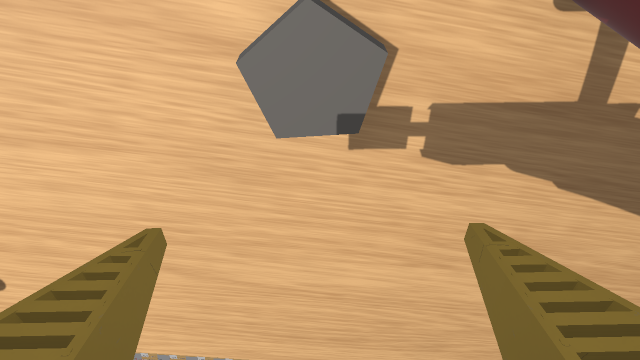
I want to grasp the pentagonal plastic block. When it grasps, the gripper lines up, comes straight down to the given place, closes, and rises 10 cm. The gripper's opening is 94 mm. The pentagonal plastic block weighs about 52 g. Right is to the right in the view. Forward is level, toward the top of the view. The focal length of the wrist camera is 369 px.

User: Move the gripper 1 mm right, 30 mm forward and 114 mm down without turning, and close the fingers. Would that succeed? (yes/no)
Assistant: no

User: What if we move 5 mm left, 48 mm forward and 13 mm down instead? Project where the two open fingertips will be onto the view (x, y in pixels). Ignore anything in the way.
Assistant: (113, 70) and (473, 66)

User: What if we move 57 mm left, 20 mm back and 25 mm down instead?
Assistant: (51, 229) and (290, 225)

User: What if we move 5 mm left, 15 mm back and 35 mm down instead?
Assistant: (188, 200) and (417, 197)

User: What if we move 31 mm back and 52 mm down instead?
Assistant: (215, 201) and (414, 198)

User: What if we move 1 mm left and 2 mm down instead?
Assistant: (163, 232) and (462, 227)

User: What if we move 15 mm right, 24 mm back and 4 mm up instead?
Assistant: (223, 294) and (498, 289)

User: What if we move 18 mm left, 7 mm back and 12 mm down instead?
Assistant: (129, 226) and (400, 222)

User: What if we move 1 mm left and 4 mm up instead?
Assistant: (156, 246) and (467, 241)
